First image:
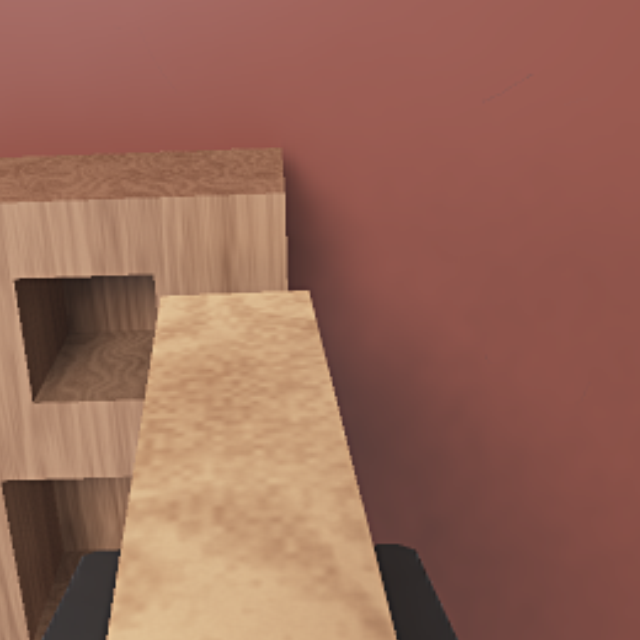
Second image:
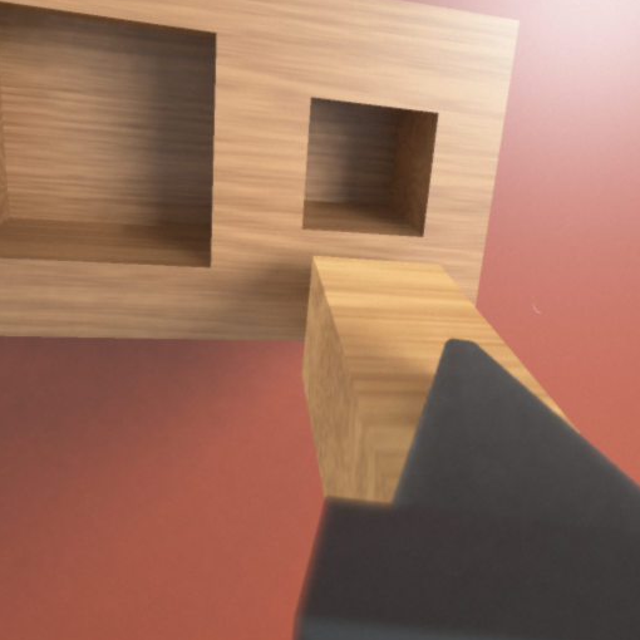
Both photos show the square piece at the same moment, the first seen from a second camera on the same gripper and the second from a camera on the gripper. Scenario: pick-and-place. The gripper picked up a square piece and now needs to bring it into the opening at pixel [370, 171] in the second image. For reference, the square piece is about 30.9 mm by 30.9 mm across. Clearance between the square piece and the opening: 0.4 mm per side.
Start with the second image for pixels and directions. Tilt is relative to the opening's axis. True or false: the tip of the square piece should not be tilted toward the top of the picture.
True

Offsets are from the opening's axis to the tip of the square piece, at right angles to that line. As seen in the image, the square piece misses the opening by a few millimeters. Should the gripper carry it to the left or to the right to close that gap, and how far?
To the right, 3.8 mm

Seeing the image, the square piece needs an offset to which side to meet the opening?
The right

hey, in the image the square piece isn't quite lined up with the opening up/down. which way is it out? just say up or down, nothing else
down

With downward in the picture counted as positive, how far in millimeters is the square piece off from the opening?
+34.1 mm

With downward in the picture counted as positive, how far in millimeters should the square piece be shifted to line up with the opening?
-34.1 mm
